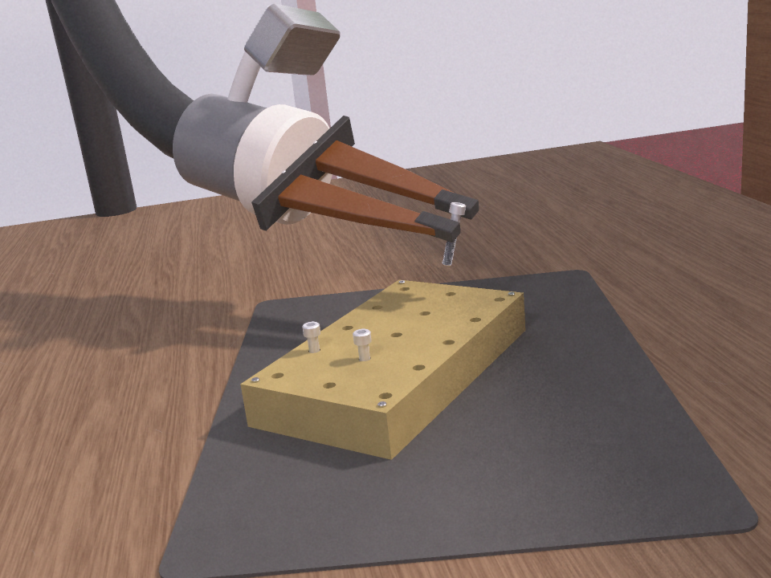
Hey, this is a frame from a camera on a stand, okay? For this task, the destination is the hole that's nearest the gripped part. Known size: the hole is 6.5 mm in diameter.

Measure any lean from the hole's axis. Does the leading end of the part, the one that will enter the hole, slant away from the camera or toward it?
toward
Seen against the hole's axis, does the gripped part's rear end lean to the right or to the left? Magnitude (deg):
15° right
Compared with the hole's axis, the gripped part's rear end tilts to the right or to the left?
right
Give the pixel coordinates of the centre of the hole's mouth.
[450, 294]
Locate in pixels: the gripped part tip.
[446, 264]
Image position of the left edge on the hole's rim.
[445, 294]
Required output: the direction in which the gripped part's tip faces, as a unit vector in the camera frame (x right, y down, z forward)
[-0.17, 0.95, 0.27]
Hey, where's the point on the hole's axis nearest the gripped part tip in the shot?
[448, 263]
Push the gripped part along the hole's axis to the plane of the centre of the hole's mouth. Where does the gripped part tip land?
[449, 294]
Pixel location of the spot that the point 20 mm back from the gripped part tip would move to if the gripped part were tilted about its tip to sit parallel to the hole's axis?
[444, 233]
